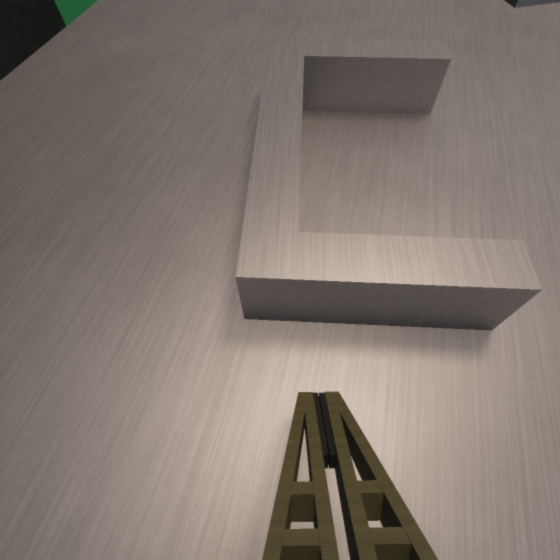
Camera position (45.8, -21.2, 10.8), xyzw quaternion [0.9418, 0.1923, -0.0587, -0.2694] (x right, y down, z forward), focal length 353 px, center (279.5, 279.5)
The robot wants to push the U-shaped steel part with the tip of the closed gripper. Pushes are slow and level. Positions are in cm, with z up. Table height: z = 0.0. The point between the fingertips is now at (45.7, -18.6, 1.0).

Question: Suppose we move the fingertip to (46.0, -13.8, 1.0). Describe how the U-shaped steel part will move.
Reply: It slides, and turns counterclockwise by about 5° (seen from above).

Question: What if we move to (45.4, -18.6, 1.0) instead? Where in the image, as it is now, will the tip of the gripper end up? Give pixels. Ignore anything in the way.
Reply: (305, 393)
